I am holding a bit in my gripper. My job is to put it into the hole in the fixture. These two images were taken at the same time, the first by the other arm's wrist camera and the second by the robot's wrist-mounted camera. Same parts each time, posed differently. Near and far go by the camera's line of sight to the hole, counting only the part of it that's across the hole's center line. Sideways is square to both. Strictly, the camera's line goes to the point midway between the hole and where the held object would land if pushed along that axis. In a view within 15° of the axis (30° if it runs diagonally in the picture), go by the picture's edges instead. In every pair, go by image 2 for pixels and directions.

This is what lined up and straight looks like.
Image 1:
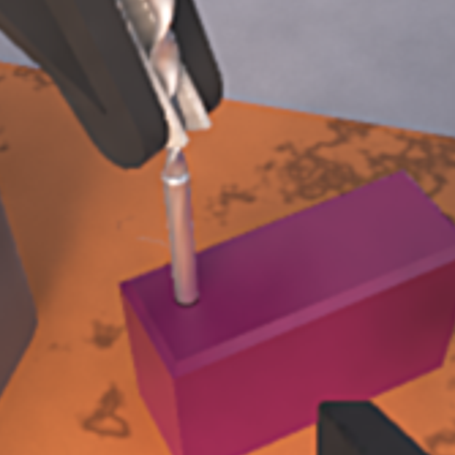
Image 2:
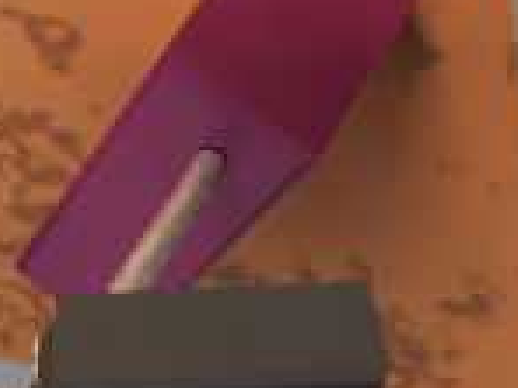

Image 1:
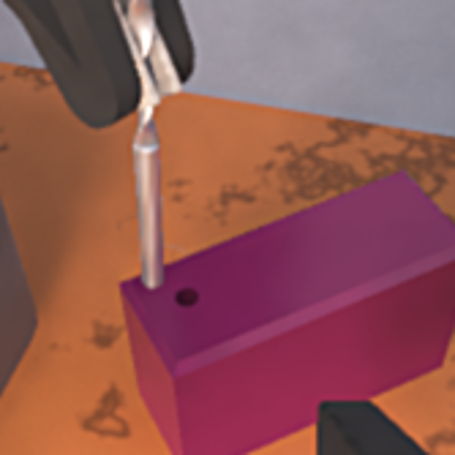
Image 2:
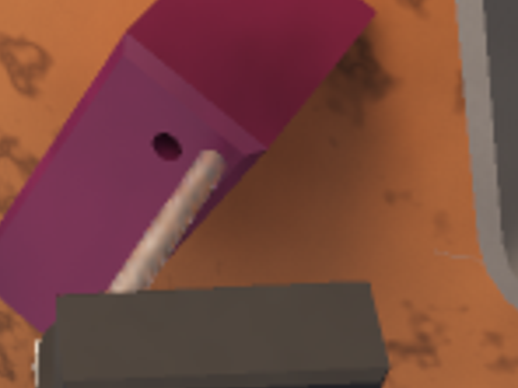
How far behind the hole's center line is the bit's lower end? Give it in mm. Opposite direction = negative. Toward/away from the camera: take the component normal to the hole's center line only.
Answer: -3.7
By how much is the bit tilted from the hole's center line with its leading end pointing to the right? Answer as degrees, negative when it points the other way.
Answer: -5
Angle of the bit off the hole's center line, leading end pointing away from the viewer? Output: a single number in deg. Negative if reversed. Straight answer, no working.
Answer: -5
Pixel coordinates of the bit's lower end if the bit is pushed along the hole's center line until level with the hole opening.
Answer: [214, 158]
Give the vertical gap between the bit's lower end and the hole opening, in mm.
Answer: 0.3 mm

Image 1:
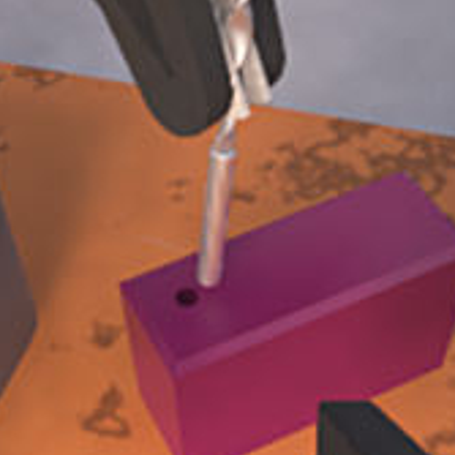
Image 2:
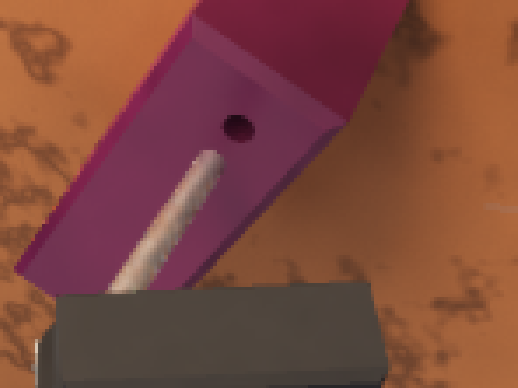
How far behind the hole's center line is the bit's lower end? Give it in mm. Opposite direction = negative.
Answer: +3.7
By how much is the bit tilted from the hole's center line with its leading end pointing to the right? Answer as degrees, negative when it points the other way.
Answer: +3
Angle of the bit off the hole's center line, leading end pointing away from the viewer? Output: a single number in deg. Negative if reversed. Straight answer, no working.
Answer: -6
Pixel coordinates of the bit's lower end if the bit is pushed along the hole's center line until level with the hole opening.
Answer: [221, 146]
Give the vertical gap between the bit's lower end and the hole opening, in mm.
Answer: 2.7 mm

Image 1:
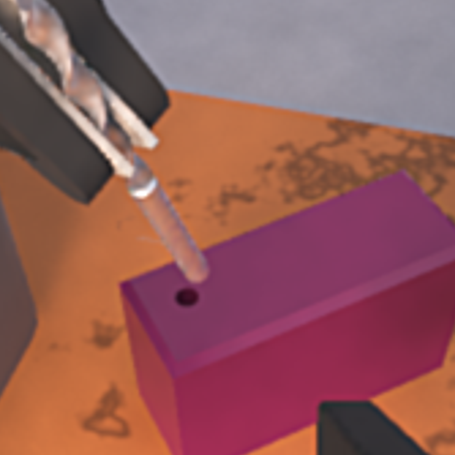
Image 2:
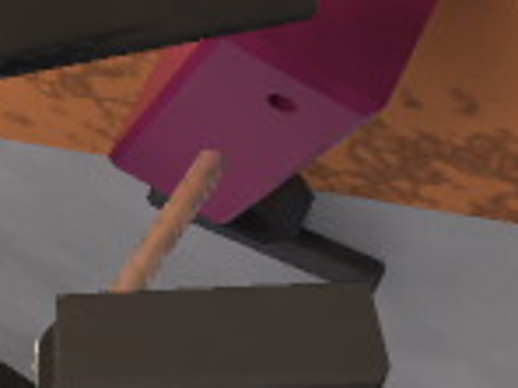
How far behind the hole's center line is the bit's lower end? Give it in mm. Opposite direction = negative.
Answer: -0.3
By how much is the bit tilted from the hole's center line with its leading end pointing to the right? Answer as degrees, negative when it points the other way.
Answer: +5
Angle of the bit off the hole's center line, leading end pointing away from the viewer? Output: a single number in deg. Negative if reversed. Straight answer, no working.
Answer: +19
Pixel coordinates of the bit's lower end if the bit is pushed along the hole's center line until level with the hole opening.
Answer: [250, 87]
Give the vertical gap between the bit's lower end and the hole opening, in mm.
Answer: 10.4 mm

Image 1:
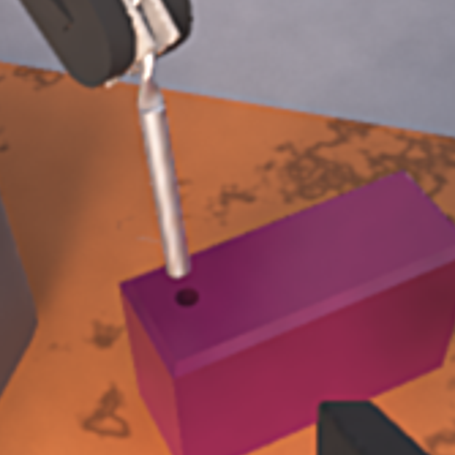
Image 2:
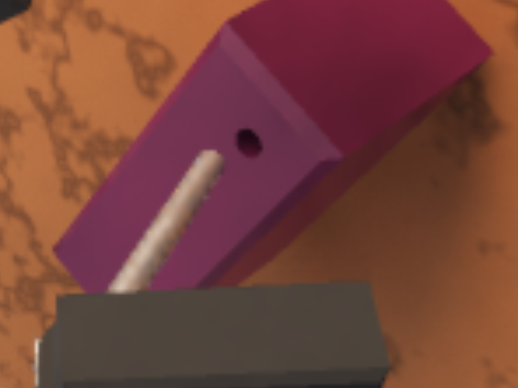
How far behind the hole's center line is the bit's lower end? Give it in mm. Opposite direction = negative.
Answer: -1.0
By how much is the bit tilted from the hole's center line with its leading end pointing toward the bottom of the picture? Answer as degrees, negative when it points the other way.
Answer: -18
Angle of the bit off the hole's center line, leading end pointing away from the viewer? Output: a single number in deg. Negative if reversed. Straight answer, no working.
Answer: 0
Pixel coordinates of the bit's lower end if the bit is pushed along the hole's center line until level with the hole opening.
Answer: [250, 135]
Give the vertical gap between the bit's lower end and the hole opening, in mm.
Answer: 7.3 mm

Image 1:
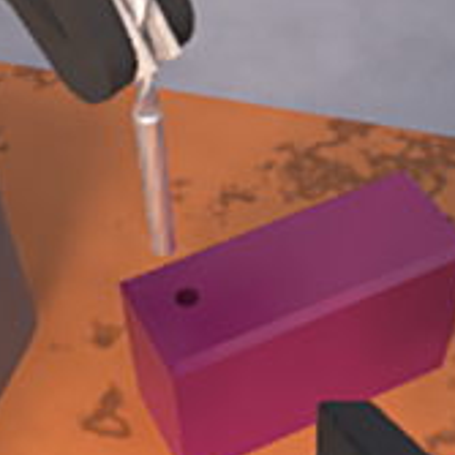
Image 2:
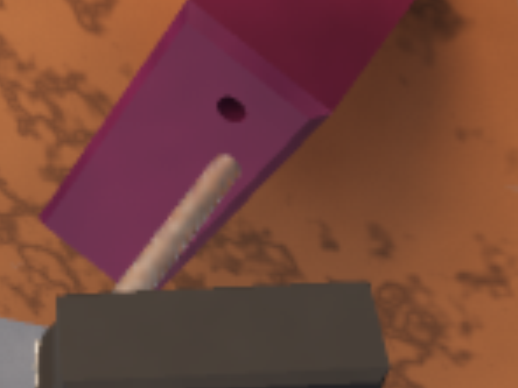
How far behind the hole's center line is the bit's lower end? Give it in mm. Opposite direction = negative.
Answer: -1.5
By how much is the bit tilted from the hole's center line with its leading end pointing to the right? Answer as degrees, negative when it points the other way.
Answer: 0
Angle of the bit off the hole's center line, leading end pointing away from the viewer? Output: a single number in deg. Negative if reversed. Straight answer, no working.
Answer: 0
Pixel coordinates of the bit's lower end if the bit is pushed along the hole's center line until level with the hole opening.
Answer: [261, 121]
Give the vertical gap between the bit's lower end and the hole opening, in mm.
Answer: 8.6 mm
